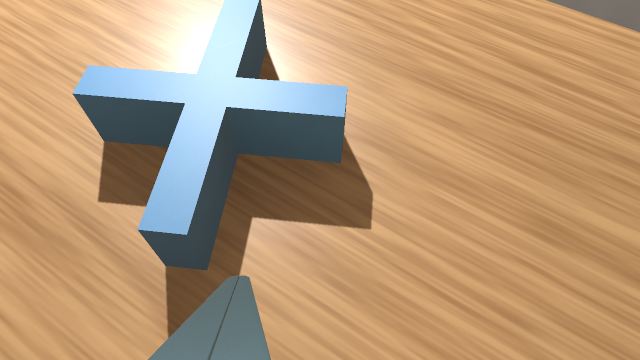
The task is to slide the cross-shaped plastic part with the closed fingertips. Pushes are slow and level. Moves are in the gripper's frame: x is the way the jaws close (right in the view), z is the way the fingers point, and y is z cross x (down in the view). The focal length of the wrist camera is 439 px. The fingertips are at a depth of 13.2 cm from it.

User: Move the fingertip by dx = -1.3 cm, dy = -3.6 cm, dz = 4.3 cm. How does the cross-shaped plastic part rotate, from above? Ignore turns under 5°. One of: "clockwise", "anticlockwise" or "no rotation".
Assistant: clockwise
